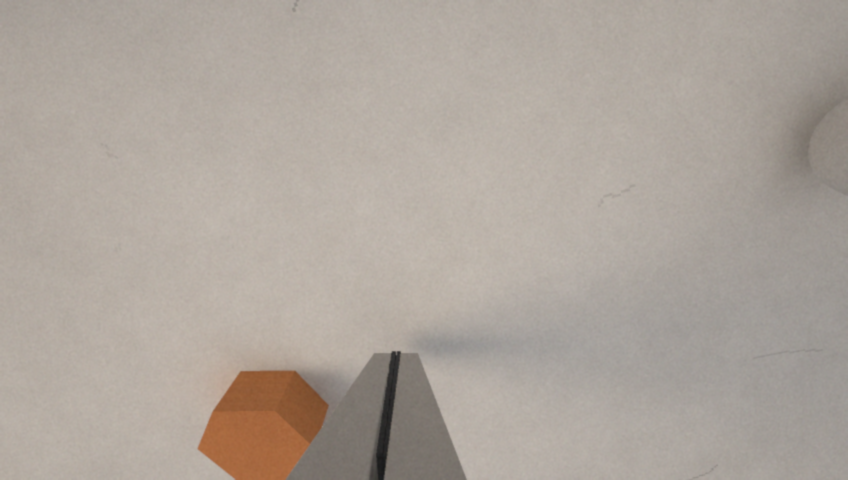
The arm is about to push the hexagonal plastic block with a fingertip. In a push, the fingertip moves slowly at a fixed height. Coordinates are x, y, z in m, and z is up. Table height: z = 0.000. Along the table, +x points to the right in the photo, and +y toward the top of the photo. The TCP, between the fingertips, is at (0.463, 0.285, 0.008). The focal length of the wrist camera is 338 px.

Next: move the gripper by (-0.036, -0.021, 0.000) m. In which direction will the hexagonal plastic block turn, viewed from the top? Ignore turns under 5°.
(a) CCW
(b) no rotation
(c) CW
b
